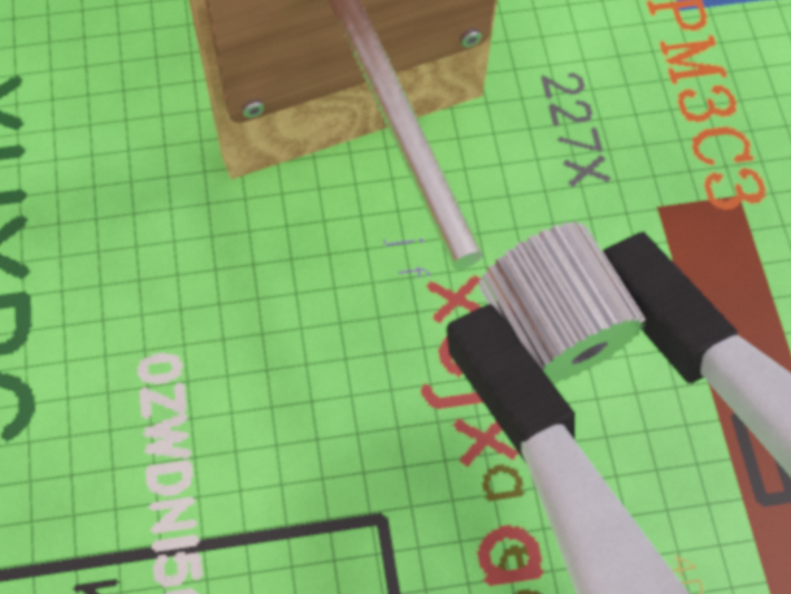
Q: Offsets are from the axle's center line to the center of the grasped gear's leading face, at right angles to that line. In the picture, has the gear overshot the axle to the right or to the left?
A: It has overshot to the right.

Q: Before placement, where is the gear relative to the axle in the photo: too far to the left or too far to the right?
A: It's too far to the right.

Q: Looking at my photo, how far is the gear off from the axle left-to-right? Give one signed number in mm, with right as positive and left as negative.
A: +10.4 mm

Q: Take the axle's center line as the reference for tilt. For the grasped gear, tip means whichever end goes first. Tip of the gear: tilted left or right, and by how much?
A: Left by 4°

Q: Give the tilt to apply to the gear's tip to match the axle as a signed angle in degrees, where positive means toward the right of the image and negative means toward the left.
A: +4°

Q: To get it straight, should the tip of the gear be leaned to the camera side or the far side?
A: Lean it 2° to the far side.

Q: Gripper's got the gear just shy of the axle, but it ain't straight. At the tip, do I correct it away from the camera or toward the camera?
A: Away

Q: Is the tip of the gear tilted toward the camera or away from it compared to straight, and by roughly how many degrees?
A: Toward the camera, 2°

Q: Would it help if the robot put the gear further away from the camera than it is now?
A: No

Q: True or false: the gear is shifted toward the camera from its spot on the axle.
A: False
